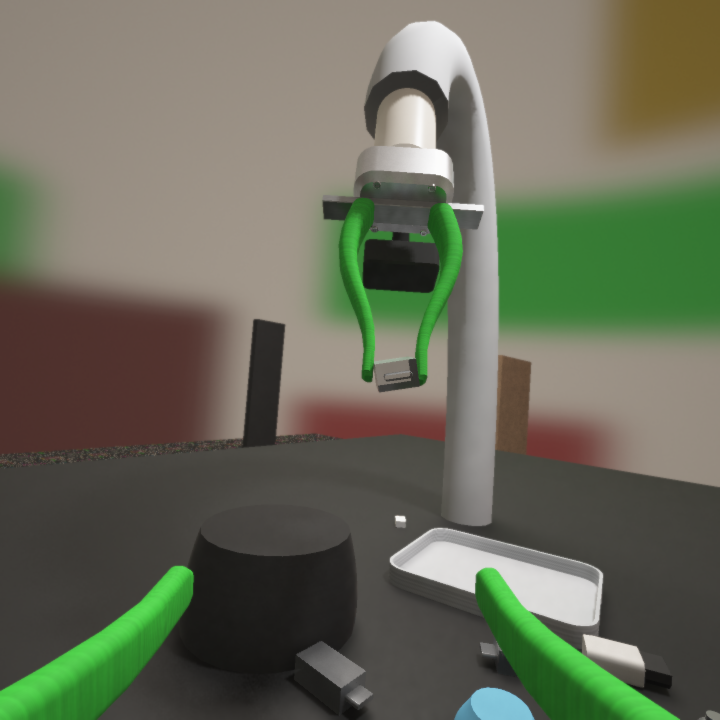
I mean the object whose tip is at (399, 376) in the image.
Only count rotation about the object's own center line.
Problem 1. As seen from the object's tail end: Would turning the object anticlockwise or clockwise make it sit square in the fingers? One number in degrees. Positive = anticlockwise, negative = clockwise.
13
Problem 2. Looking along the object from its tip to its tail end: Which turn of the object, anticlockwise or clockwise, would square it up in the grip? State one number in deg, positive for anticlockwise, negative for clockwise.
-13
